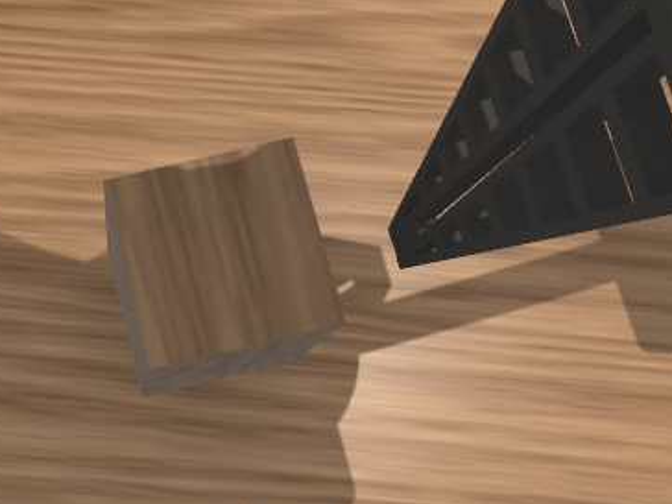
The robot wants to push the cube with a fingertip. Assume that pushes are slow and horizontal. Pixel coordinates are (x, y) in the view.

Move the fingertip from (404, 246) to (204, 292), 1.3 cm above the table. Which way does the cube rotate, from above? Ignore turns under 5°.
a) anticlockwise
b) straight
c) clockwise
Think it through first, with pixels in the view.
In the view, it goes mostly left.
The center of mass is at (209, 281). Projected to the push's height, it's at (204, 293).
The push's line passes through the center of mass.
Pushing left, through the center of mass, slides it with almost no turn.
Answer: b
